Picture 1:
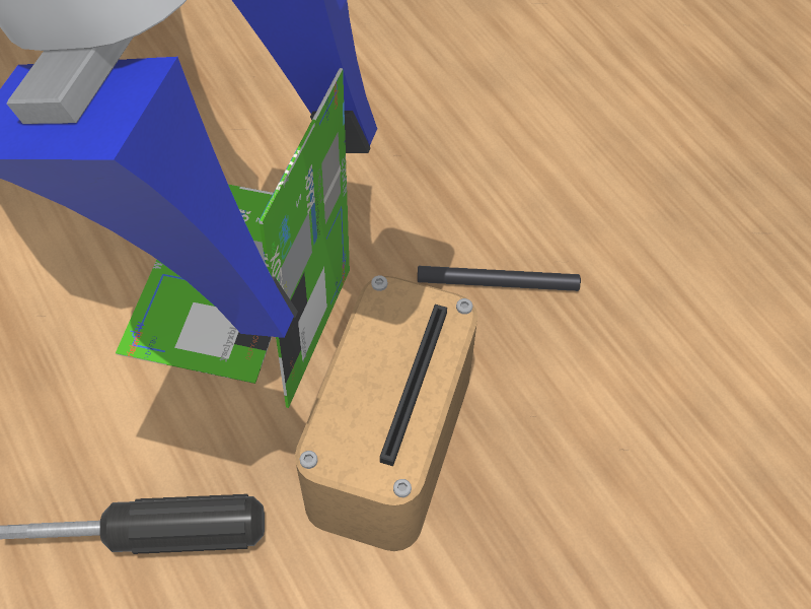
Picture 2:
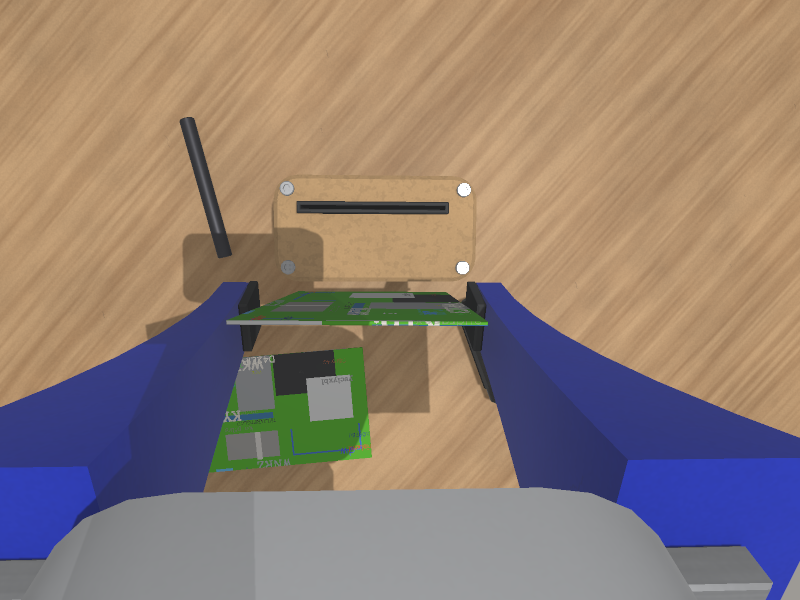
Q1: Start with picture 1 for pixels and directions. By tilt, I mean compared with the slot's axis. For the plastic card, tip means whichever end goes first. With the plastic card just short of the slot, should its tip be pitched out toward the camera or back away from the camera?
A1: Back away from the camera
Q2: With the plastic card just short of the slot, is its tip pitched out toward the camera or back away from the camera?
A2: Out toward the camera
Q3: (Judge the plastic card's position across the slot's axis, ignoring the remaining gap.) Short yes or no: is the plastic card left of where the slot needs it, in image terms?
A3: Yes
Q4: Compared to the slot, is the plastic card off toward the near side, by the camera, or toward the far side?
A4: Toward the far side, 11.9 mm.
